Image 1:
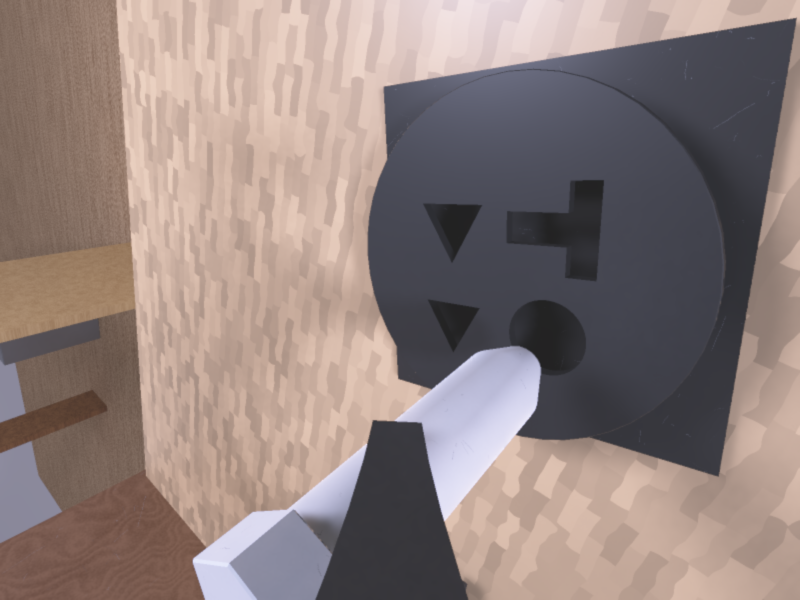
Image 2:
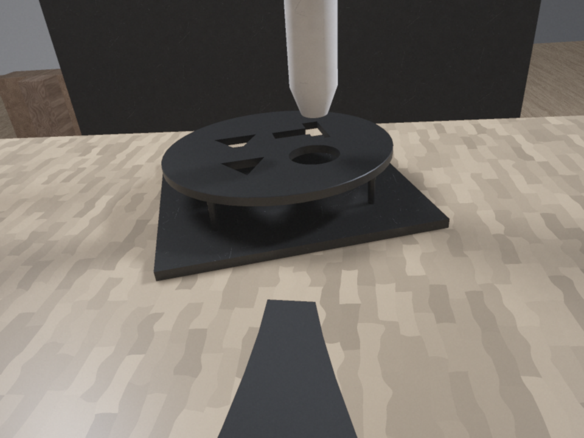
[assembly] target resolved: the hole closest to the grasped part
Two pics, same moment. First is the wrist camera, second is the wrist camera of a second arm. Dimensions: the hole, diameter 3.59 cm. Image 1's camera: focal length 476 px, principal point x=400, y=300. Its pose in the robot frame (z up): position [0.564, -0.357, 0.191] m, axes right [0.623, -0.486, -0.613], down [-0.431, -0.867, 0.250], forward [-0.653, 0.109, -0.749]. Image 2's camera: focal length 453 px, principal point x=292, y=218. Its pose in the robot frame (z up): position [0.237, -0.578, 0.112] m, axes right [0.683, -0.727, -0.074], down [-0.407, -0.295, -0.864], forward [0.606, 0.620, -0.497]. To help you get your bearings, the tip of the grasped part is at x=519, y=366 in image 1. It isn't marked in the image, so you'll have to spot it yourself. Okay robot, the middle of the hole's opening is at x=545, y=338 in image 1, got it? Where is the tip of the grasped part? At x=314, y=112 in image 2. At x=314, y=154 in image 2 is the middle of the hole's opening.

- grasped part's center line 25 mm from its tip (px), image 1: x=490, y=395
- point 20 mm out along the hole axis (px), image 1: x=527, y=352
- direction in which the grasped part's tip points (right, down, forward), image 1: [0.61, -0.33, 0.72]
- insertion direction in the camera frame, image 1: [0.61, -0.25, 0.75]
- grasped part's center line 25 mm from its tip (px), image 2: x=313, y=74
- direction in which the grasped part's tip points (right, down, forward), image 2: [0.06, 0.82, 0.57]
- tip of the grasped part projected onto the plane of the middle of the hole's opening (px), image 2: x=316, y=155
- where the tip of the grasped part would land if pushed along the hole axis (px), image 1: x=547, y=342
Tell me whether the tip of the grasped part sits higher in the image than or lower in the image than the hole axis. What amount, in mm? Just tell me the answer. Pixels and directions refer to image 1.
1.9 mm lower
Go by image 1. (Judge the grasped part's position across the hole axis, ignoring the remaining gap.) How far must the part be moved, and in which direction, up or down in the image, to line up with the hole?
1.9 mm up
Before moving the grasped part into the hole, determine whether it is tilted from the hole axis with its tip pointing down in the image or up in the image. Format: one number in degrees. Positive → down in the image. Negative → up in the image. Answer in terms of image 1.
-5
